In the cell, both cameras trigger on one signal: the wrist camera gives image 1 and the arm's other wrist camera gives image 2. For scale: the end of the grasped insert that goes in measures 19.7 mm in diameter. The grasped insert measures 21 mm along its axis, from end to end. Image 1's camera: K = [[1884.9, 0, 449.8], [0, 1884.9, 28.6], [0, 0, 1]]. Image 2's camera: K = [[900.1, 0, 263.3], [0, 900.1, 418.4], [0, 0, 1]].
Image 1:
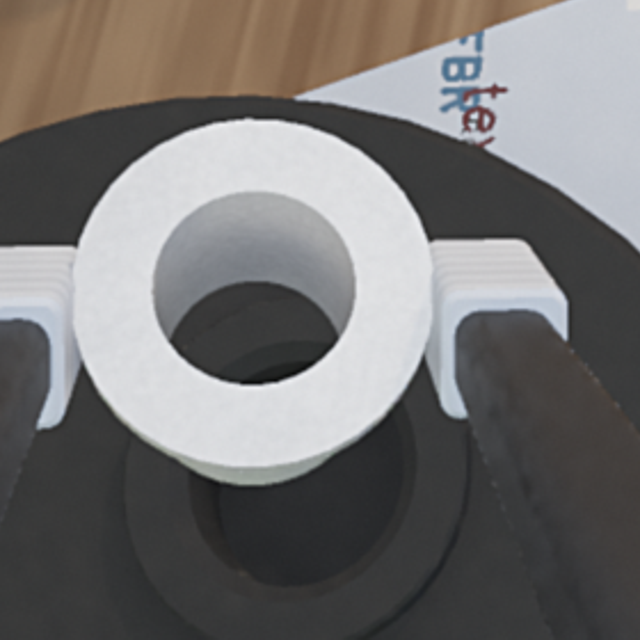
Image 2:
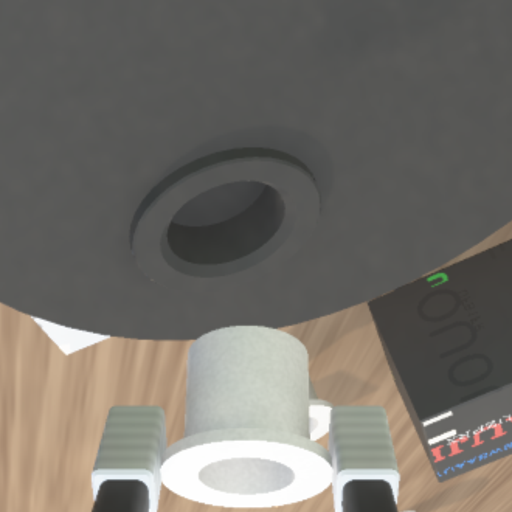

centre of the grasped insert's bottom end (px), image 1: [254, 366]
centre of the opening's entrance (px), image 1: [290, 467]
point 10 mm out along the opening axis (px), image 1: [257, 444]
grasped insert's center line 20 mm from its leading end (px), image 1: [254, 290]
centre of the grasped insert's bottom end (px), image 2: [247, 357]
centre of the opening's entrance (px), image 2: [229, 231]
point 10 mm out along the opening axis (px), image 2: [246, 277]
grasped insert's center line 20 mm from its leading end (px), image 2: [246, 470]
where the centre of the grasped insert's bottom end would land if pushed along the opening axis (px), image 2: [208, 249]
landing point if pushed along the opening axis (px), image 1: [329, 428]

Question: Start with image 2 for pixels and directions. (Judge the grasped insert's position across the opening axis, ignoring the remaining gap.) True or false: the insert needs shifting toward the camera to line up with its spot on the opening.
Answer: True

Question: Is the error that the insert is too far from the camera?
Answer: Yes

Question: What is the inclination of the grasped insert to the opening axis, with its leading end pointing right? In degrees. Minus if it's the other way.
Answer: 17.5

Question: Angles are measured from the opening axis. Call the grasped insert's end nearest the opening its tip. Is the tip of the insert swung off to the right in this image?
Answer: Yes.
